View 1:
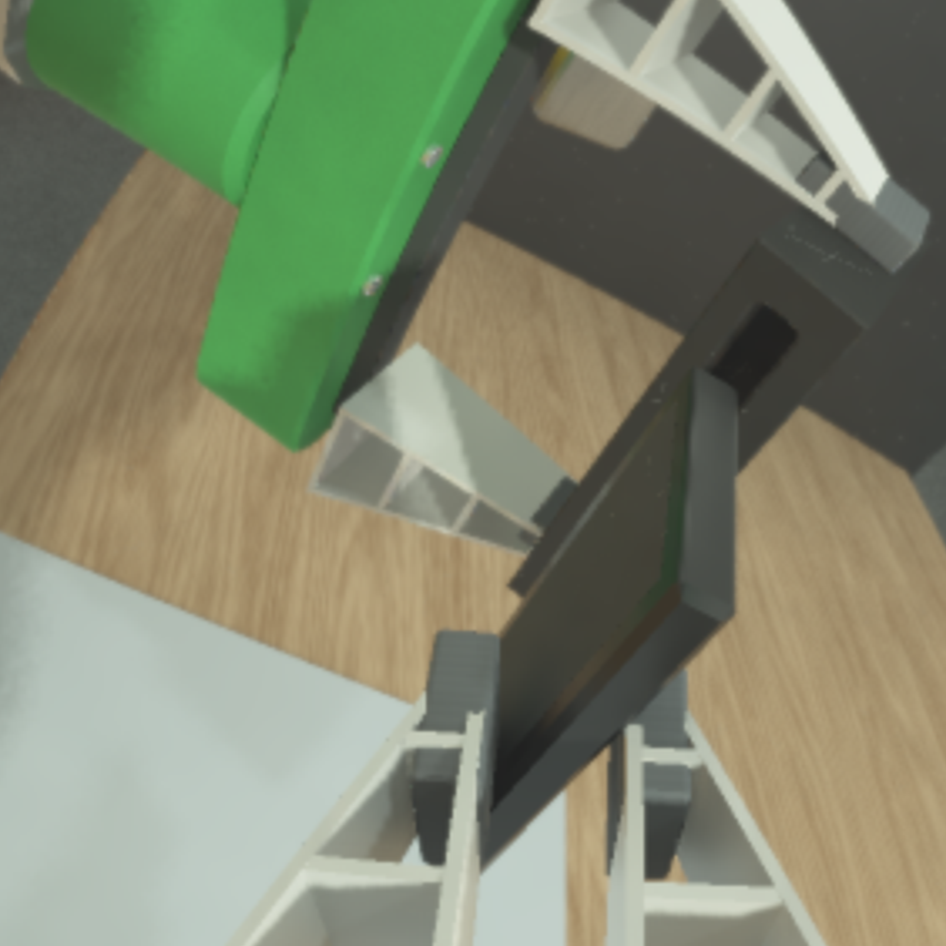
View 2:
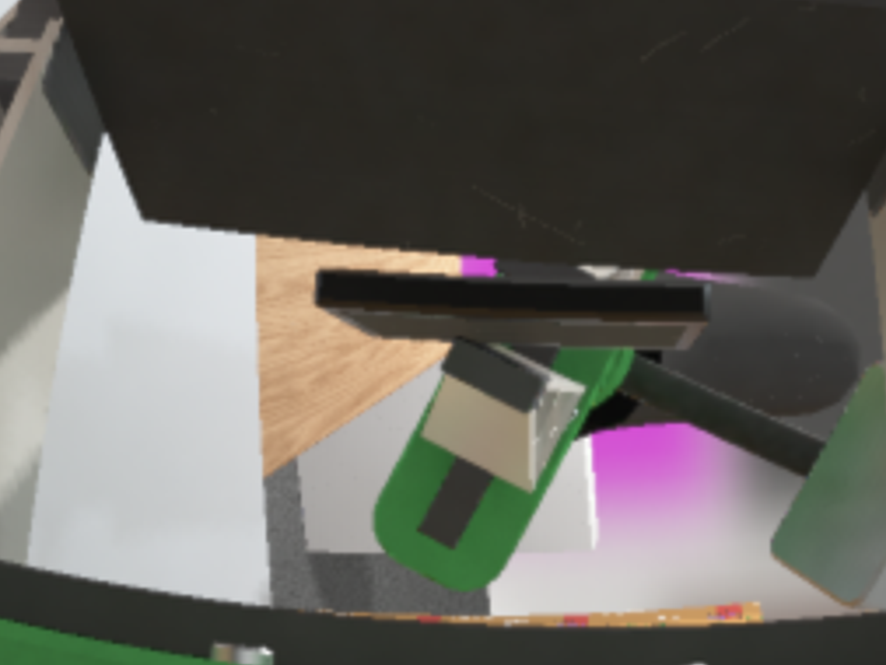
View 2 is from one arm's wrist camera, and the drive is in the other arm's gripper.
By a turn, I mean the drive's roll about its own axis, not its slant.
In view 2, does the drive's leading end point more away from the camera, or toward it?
Toward
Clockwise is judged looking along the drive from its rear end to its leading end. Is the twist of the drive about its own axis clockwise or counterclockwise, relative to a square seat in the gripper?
Clockwise
